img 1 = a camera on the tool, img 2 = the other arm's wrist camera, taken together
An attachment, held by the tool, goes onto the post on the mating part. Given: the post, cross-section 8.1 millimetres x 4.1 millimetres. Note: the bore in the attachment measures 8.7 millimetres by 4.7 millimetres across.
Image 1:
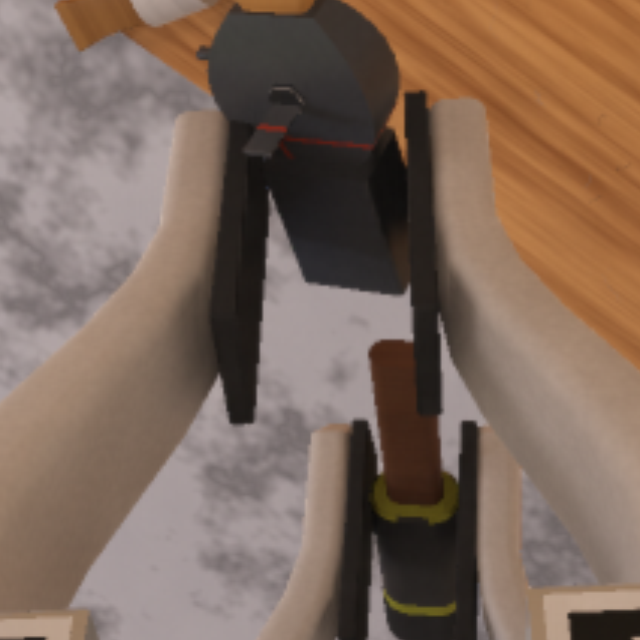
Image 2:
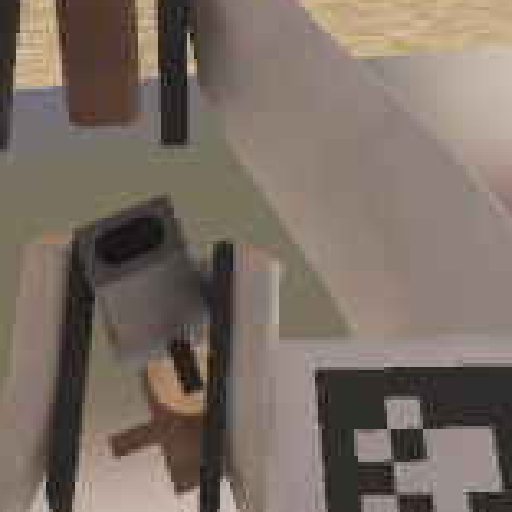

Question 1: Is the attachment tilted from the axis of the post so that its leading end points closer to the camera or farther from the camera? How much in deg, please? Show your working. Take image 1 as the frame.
Leading end at [367, 264]
30 mm back along its center line: [294, 51]
If it were straight, that would be at [342, 65]
The difference has a component of 24.0 px farther from the camera
At about 7.17 px/mm, that's 24.0 / 7.17 = 3.3 mm
Its back end leans asin(3.3 / 30) = 6° that way, so its leading end points closer to the camera
Answer: 6° closer

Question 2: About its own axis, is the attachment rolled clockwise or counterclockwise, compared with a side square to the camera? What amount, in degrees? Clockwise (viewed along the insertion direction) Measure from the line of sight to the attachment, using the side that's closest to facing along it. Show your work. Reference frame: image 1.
Across its leading end, its midline runs from [318, 257] to [417, 271]
Square to the camera, that would run from [314, 282] to [419, 246]
So it's rolled about 36° clockwise
Answer: 36° clockwise

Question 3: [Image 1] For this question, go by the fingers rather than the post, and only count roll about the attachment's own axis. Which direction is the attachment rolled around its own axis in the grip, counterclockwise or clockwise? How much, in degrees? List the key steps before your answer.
Across its leading end, its midline runs from [318, 257] to [417, 271]
Square in the fingers, that would run from [313, 273] to [421, 255]
So it's rolled about 23° clockwise
Answer: 23° clockwise

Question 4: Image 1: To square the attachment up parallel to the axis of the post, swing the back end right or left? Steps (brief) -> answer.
Leading end at [367, 264]
30 mm back along its center line: [294, 51]
If it were straight, that would be at [342, 65]
The difference has a component of 46.9 px left
At about 10.57 px/mm, that's 46.9 / 10.57 = 4.4 mm
Its back end leans asin(4.4 / 30) = 8° that way, so its leading end points right
Answer: Right

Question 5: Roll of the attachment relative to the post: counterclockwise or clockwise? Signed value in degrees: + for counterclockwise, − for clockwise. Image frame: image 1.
-14

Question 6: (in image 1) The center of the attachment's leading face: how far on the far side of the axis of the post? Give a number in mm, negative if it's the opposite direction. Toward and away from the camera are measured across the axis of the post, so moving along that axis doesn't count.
-3.7

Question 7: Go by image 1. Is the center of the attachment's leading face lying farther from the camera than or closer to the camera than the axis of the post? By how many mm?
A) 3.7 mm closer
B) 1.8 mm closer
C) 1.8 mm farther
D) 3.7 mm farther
A

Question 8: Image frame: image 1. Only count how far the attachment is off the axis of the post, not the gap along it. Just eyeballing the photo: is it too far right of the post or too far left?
It's too far left.
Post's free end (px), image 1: [401, 353]
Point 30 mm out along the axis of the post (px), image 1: [384, 192]
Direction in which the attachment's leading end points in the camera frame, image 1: [0.21, 0.71, 0.67]
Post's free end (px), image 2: [104, 109]
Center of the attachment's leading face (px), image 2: [129, 240]
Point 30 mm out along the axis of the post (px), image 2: [114, 238]
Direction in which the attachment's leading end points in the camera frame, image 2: [-0.16, -0.56, -0.81]
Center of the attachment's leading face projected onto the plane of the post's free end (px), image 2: [123, 142]
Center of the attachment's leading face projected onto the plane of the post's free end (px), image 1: [381, 380]
